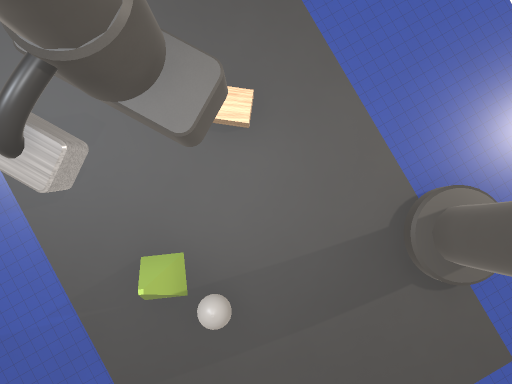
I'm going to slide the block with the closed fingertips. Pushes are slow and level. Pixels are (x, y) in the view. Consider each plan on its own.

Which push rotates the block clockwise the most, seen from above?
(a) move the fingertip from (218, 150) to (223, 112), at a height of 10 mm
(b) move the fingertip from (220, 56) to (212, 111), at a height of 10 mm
(a)
